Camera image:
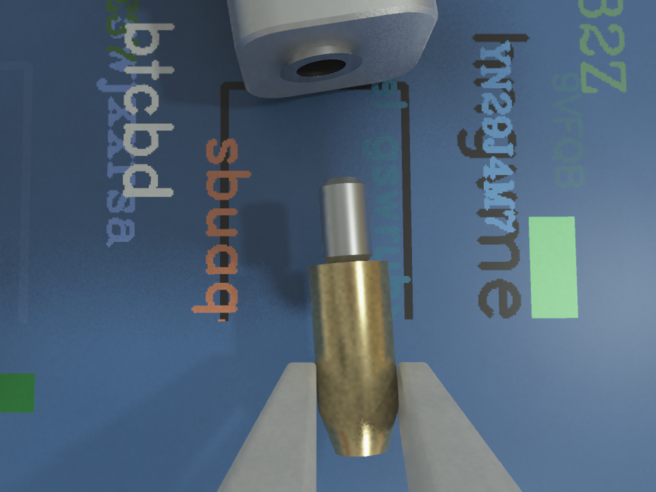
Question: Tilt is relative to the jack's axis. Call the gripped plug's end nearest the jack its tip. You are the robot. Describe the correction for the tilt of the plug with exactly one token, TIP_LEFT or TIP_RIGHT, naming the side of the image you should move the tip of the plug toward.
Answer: TIP_LEFT

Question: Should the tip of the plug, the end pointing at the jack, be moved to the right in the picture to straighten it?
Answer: No

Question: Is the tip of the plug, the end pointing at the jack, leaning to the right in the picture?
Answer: Yes

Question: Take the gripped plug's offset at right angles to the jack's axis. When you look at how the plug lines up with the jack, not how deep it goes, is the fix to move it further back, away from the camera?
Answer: Yes

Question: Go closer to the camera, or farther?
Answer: Farther.
